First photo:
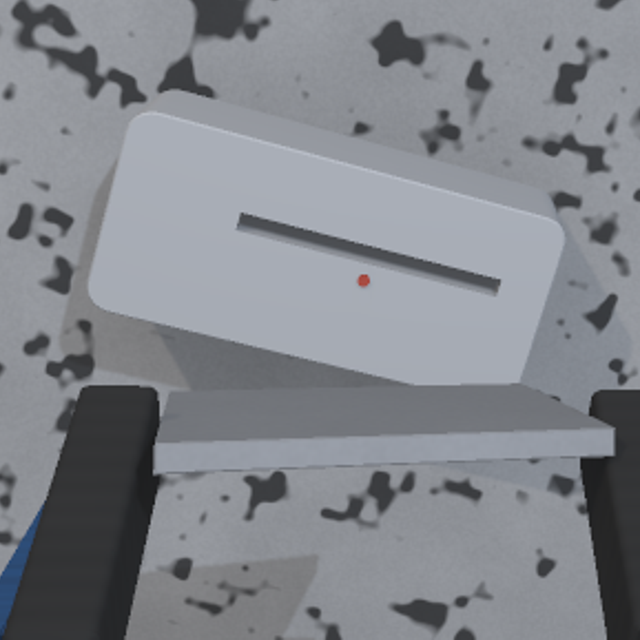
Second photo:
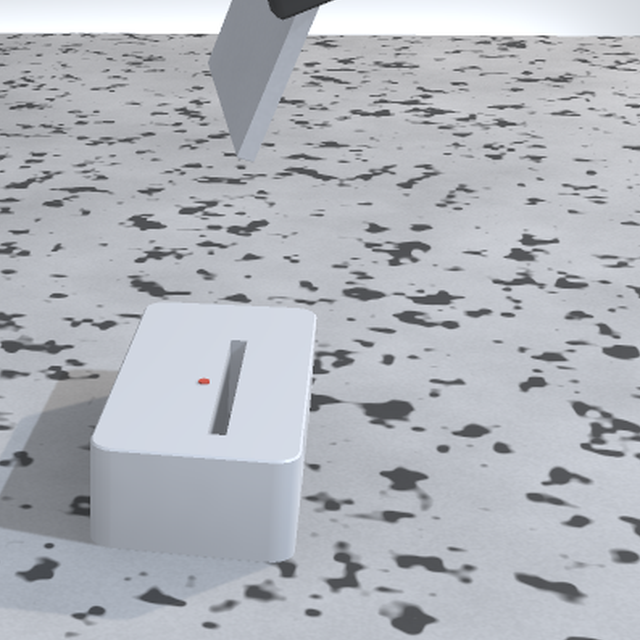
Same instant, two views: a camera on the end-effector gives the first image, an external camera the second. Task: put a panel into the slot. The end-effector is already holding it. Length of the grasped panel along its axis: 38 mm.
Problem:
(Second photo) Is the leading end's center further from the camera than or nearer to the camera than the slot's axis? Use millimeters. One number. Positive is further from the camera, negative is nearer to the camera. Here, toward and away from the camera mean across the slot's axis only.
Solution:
0.1

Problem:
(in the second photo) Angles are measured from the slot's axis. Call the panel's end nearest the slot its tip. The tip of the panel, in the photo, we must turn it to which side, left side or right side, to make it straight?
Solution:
right

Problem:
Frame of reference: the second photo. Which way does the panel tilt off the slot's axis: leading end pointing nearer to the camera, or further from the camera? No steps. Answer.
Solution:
further

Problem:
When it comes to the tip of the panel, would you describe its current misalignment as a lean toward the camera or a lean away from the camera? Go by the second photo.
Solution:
Away

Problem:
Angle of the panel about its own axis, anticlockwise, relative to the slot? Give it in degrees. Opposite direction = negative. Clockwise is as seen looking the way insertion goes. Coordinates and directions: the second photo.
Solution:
13.3

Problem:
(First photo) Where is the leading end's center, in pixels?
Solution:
(351, 398)

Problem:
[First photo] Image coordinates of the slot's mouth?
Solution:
(371, 255)

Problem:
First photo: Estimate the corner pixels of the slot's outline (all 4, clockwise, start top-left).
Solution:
(240, 212), (501, 280), (496, 296), (235, 230)

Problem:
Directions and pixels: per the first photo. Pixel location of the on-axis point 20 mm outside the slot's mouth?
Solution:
(365, 300)

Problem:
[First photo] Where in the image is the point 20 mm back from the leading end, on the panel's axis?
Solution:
(371, 421)

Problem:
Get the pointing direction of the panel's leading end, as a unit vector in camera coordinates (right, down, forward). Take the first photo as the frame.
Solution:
[-0.27, 0.10, 0.96]

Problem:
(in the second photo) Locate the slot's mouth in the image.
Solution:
(228, 384)

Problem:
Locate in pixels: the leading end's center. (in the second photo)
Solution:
(228, 109)

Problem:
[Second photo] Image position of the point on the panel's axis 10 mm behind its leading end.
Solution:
(252, 51)

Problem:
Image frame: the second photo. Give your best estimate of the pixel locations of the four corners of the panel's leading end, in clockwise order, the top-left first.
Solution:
(207, 63), (221, 67), (253, 162), (236, 158)

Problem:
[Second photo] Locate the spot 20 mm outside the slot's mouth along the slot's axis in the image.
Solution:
(233, 276)

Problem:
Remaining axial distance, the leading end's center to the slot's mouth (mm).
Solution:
48.5 mm

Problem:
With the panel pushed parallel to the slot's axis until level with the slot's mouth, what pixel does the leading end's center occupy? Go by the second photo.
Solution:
(217, 383)

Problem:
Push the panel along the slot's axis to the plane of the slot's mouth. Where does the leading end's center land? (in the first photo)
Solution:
(368, 266)
